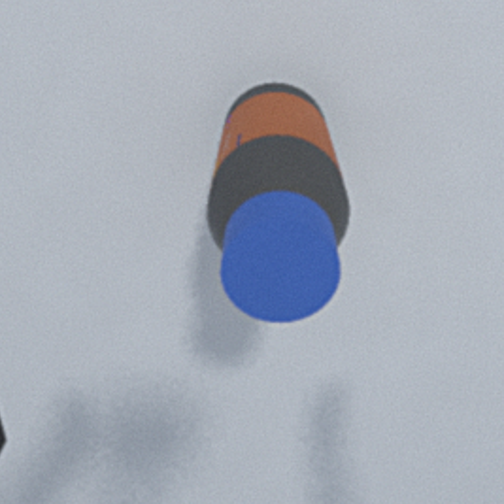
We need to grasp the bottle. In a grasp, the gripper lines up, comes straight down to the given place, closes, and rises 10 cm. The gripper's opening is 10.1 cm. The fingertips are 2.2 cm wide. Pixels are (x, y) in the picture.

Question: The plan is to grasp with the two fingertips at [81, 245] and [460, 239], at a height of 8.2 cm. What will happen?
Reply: It's held firmly, and lifts cleanly.
